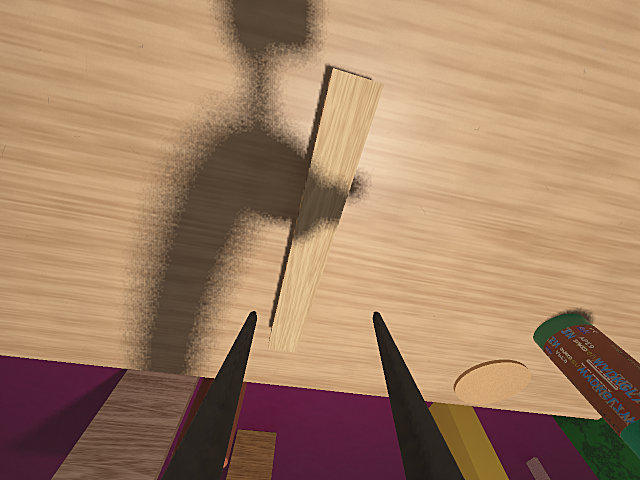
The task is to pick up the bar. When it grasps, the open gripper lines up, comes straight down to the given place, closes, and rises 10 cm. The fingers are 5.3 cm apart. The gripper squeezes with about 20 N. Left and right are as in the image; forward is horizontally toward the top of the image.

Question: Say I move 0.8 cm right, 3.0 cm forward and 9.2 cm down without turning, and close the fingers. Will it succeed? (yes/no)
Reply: yes

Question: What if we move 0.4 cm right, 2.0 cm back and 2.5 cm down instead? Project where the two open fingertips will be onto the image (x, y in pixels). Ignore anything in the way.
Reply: (276, 306) and (367, 306)

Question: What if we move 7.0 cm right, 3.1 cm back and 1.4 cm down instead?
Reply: (391, 335) and (483, 335)

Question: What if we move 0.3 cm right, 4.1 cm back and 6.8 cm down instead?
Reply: (286, 286) and (354, 286)

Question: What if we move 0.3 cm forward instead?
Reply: (255, 310) and (373, 310)

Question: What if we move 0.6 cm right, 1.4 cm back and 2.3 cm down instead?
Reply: (279, 300) and (373, 300)

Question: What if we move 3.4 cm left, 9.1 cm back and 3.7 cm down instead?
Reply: (238, 363) and (307, 363)

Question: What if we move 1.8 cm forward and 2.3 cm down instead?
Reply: (262, 253) and (367, 254)

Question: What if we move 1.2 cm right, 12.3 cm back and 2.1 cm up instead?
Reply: (294, 479) and (377, 478)
